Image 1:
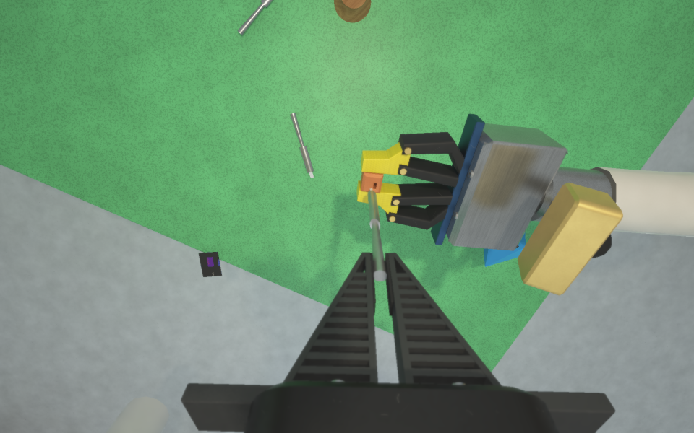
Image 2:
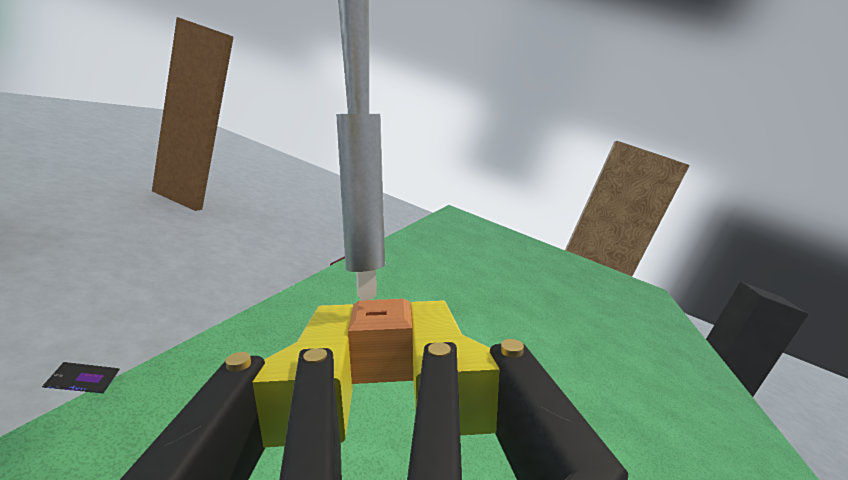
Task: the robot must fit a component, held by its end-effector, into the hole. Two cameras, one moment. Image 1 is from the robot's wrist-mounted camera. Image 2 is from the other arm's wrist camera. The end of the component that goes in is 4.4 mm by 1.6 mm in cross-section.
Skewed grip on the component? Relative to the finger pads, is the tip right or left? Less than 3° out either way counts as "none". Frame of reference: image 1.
none
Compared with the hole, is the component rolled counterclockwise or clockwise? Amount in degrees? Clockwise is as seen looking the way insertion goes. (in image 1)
Counterclockwise, 23°
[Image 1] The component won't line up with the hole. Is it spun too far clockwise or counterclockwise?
It's spun 23° too far counterclockwise.
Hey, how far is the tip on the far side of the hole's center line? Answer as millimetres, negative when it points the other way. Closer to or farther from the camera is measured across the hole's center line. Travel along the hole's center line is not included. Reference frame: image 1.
1
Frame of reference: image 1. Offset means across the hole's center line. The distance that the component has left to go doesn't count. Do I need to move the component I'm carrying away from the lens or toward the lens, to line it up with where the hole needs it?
I need to move it toward the lens.
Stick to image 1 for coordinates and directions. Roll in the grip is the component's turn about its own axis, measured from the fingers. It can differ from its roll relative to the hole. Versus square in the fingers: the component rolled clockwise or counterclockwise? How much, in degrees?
Counterclockwise, 17°
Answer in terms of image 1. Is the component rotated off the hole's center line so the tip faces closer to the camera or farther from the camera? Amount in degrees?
Farther, 1°
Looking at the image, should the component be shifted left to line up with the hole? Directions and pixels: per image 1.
No
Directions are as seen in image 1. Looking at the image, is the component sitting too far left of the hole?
Yes
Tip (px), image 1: [371, 190]
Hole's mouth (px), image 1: [374, 186]
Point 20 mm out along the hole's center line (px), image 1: [376, 200]
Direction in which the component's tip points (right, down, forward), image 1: [0.02, -0.56, 0.83]
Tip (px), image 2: [367, 298]
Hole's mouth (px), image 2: [375, 312]
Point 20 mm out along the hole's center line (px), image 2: [371, 232]
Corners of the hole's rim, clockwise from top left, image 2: [365, 311], [385, 310], [385, 314], [365, 315]
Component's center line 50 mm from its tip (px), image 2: [357, 78]
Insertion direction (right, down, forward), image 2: [0.01, 0.95, 0.30]
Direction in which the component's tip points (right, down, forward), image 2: [0.00, 0.95, 0.30]
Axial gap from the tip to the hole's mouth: 3 mm
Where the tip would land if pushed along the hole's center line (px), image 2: [367, 309]
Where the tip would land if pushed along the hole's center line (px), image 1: [371, 188]
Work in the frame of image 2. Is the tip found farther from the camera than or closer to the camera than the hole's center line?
Farther
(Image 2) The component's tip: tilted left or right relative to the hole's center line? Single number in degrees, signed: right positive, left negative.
-1
